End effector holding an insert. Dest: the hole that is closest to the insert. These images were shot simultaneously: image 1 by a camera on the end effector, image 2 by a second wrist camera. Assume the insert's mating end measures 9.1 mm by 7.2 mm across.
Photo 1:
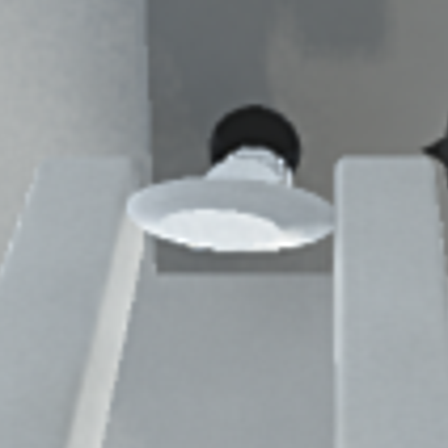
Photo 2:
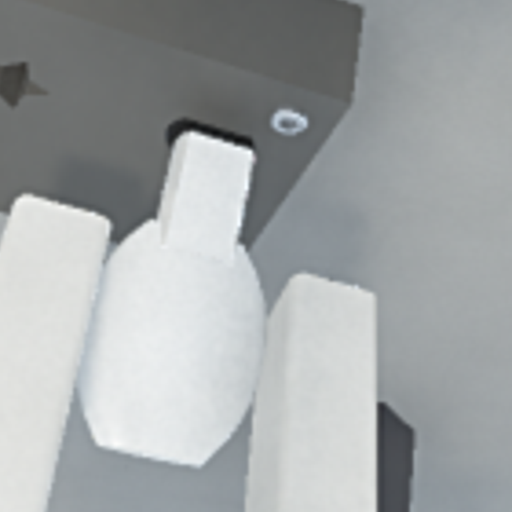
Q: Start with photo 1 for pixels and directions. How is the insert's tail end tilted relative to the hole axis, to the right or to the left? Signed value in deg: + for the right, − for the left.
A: -4
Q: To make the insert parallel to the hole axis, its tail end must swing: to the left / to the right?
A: Right
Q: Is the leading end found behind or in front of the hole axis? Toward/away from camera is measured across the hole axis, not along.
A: Behind
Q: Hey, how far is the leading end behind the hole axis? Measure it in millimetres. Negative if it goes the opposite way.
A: 3.5
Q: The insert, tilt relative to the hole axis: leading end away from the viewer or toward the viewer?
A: Away
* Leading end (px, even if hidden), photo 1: [253, 187]
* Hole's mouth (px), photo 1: [255, 150]
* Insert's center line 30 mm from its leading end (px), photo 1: [225, 222]
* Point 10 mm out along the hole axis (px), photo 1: [249, 174]
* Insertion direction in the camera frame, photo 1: [0.01, -0.29, 0.96]
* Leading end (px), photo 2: [215, 148]
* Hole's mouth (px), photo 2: [209, 142]
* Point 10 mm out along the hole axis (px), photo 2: [194, 215]
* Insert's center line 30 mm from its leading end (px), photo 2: [158, 412]
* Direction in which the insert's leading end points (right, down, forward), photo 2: [0.13, -0.88, 0.46]
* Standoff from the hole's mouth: 3.0 mm
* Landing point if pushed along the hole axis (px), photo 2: [219, 126]
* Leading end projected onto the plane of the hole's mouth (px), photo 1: [254, 180]
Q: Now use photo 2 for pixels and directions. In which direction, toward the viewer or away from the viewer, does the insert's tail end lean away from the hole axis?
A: Away
